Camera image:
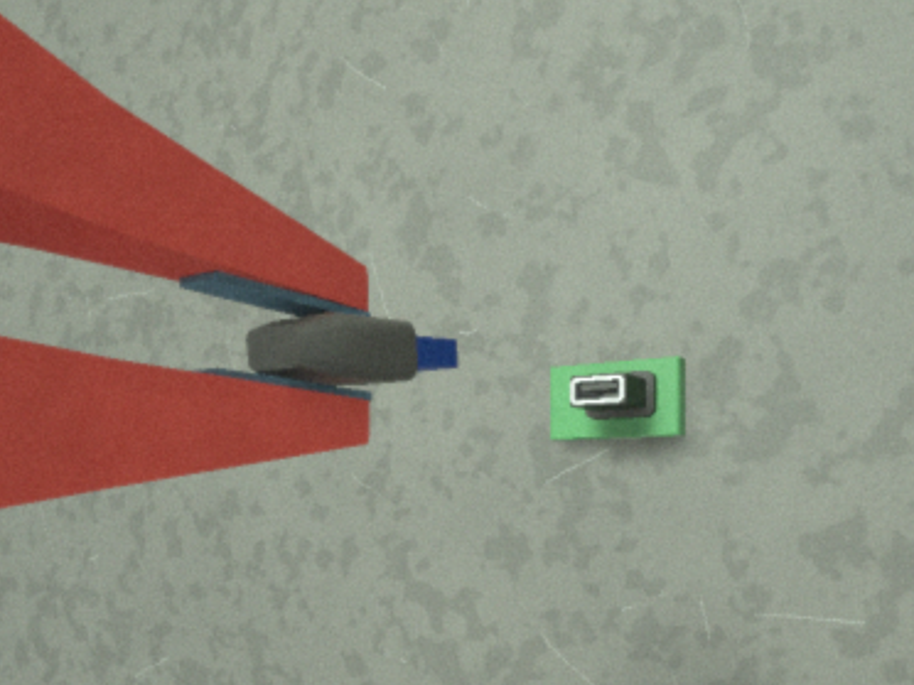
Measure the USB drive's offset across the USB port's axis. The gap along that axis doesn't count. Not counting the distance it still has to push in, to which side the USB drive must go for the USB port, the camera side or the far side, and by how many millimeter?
To the far side, 9.7 mm.
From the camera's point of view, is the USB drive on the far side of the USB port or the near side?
The near side
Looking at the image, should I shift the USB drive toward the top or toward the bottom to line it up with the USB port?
Shift it toward the top of the image.
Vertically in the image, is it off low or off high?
Low
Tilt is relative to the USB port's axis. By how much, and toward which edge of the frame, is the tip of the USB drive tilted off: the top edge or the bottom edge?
6° toward the top edge
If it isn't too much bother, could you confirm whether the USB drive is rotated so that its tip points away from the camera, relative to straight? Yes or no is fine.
Yes
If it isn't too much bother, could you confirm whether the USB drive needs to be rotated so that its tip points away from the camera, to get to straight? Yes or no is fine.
No
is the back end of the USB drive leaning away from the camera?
no
